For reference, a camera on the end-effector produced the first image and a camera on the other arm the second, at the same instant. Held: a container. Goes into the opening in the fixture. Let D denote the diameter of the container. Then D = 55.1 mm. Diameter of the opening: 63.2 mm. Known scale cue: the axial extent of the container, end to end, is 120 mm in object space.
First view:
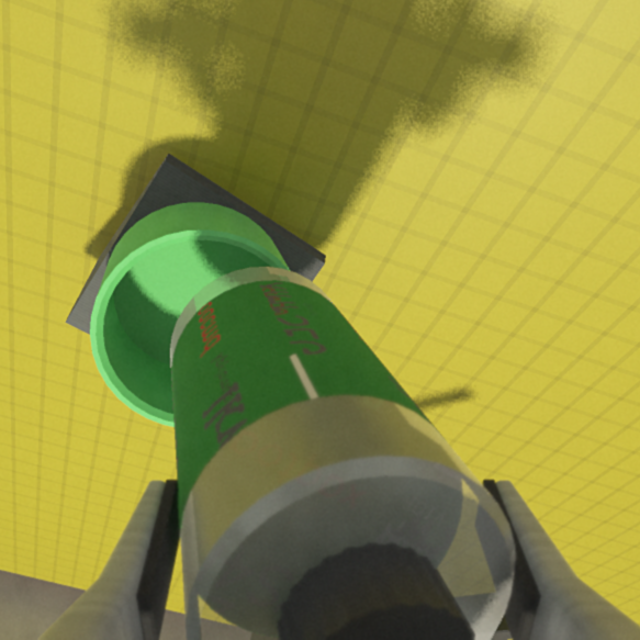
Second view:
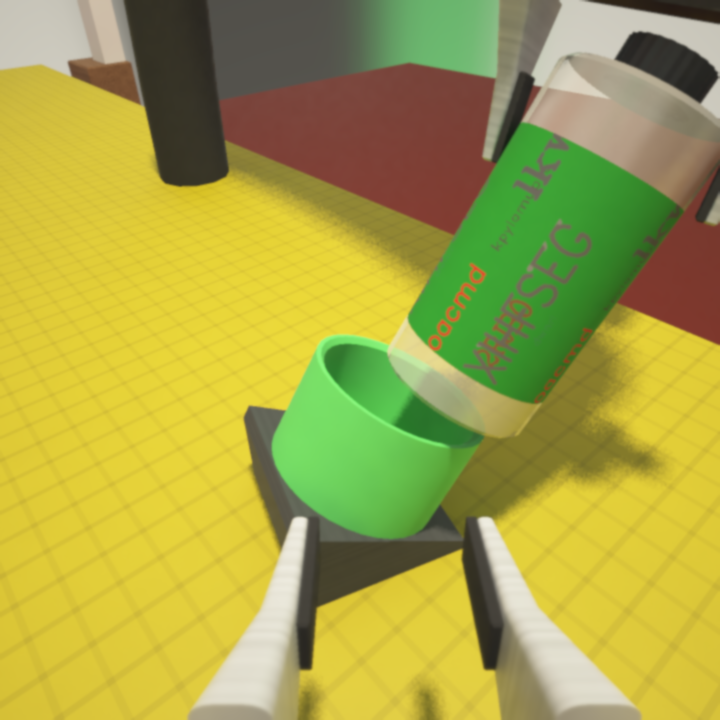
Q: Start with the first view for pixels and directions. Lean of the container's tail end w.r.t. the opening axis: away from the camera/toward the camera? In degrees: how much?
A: Toward, 1.1°

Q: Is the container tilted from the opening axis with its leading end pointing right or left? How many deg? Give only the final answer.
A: Left, 1.7°

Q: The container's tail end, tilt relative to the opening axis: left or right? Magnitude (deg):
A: Right, 1.7°

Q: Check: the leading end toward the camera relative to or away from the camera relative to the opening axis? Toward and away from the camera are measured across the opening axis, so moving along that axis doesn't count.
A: Away

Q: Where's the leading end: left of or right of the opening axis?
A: Right

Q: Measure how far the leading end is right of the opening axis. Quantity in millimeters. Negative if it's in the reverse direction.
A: 16.5
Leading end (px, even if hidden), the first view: (258, 348)
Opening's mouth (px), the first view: (202, 335)
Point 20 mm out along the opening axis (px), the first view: (205, 362)
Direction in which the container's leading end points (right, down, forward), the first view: [-0.21, -0.33, 0.92]
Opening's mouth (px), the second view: (402, 386)
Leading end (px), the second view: (452, 390)
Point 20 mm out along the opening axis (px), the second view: (427, 341)
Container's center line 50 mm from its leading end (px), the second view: (531, 270)
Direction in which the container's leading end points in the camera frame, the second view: [-0.46, 0.81, 0.37]
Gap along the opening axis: 10.2 mm
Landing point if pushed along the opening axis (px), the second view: (438, 412)
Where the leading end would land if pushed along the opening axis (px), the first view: (254, 336)

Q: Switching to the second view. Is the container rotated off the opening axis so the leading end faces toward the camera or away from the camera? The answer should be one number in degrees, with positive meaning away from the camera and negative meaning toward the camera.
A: -1.1

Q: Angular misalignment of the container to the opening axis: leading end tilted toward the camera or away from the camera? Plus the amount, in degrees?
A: Toward, 1.1°

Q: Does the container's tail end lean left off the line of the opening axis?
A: No

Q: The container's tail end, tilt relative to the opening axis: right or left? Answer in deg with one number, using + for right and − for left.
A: 1.8
